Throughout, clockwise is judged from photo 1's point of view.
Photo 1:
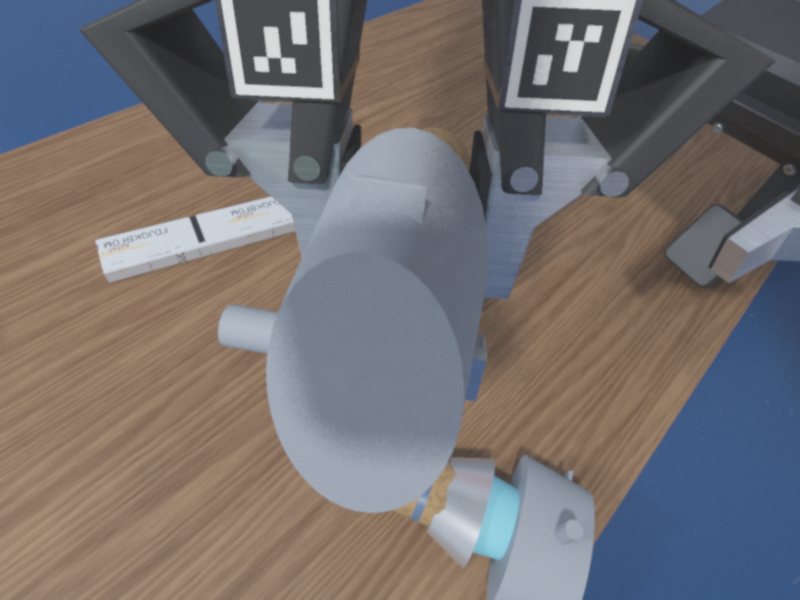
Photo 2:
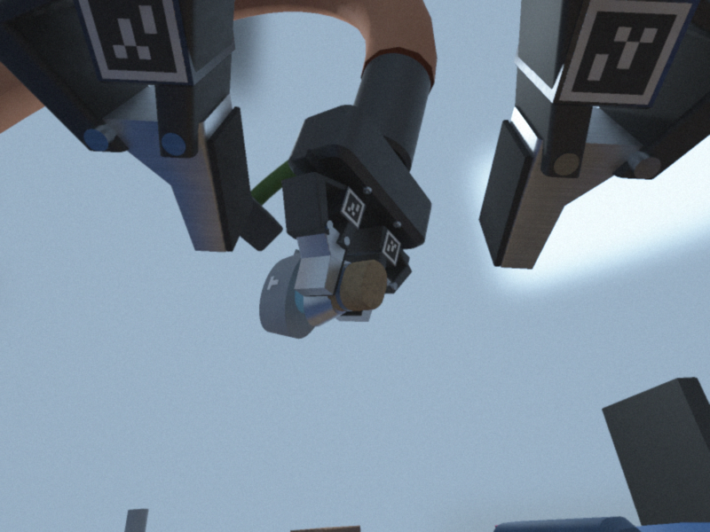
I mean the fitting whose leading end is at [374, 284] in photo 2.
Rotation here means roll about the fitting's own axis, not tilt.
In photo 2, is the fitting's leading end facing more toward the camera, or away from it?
toward
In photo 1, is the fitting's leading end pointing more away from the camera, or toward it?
away
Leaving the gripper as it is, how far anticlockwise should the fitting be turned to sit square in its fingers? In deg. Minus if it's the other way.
3
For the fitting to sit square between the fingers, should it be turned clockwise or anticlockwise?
anticlockwise
